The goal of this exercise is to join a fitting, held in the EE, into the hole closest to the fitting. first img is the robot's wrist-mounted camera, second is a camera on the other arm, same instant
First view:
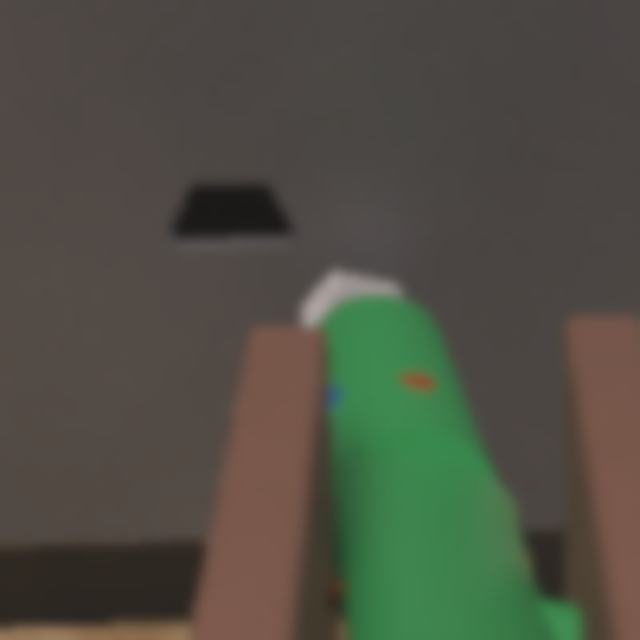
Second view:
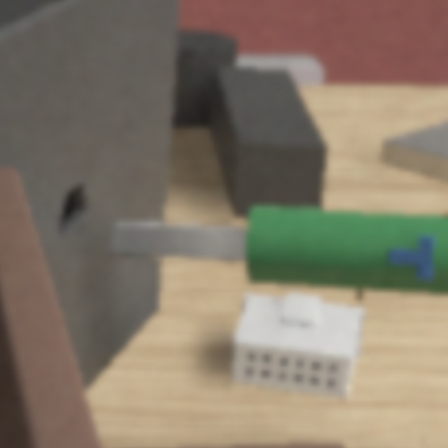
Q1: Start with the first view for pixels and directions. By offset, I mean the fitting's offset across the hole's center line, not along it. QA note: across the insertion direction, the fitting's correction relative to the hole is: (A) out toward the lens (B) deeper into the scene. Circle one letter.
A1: A
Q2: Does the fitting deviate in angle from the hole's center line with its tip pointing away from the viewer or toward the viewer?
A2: Away
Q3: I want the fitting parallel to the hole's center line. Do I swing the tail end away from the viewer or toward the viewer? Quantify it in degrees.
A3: Away, 6°
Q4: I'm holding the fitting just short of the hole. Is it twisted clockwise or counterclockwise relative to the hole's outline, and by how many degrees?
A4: Clockwise, 15 degrees.
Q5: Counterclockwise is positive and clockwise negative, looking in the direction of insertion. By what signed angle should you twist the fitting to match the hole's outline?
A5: +15°
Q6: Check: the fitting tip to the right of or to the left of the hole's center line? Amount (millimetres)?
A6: Right, 11 mm
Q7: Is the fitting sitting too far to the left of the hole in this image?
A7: No
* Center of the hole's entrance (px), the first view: (230, 215)
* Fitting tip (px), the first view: (360, 300)
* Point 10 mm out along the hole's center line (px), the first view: (221, 253)
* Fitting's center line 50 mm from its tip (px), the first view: (414, 499)
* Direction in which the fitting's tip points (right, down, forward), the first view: [-0.14, -0.25, 0.96]
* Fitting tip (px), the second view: (117, 237)
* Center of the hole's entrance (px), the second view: (74, 208)
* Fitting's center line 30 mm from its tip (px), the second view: (360, 250)
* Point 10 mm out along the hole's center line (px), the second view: (153, 221)
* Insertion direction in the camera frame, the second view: [-0.90, -0.15, 0.40]
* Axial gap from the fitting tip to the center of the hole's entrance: 2 mm
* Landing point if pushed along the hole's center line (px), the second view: (99, 234)
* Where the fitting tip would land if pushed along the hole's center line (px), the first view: (361, 291)
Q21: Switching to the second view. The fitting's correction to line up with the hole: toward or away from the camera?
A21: Toward
